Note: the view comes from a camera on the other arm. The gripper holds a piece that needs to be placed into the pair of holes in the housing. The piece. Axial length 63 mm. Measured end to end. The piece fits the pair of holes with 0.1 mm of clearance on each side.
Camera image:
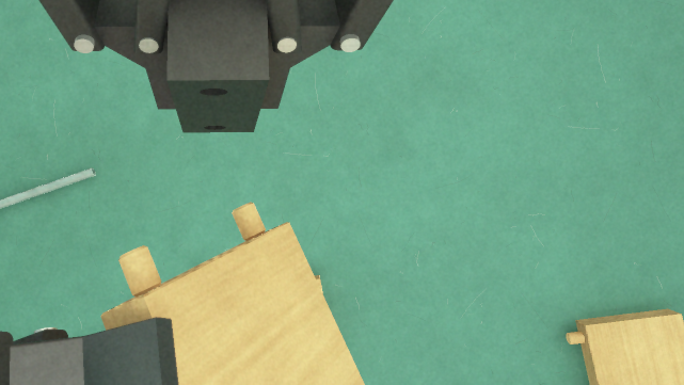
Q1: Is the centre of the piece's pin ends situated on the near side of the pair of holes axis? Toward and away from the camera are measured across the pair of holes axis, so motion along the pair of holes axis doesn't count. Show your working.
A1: Leading end at [193, 225], pair of holes at [214, 112]
Gap along the axis ≈ 30.1 mm
Pushed straight in, it lands at [194, 101]
Its miss has a component of 10.3 px to the near side
Scale that way ≈ 0.87 px/mm
Offset = 10.3 / 0.87 = 11.8 mm
Answer: yes
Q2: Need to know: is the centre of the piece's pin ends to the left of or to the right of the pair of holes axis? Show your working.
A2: Leading end at [193, 225], pair of holes at [214, 112]
Gap along the axis ≈ 30.1 mm
Pushed straight in, it lands at [194, 101]
Its miss has a component of 19.8 px left
Scale that way ≈ 3.87 px/mm
Offset = 19.8 / 3.87 = 5.1 mm
Answer: left
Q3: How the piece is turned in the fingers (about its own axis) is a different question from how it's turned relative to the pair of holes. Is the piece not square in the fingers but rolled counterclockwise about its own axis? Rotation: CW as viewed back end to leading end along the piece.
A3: yes
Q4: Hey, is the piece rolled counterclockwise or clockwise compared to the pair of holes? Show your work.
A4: Across its leading end, its midline runs from [184, 230] to [203, 221]
Matched to the pair of holes, that would run from [181, 231] to [205, 220]
So it's rolled about 38° counterclockwise
Answer: counterclockwise
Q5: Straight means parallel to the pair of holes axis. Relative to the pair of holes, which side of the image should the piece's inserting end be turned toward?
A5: Right
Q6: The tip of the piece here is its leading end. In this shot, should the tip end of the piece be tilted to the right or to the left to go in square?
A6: It should be tilted to the right.
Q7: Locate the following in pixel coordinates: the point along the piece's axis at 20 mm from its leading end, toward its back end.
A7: [228, 307]
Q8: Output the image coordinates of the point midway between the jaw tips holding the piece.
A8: [260, 365]
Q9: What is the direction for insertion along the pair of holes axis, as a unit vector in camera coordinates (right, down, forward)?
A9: [-0.01, -0.96, 0.26]
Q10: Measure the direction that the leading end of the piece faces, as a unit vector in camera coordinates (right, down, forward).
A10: [-0.41, -0.88, 0.22]
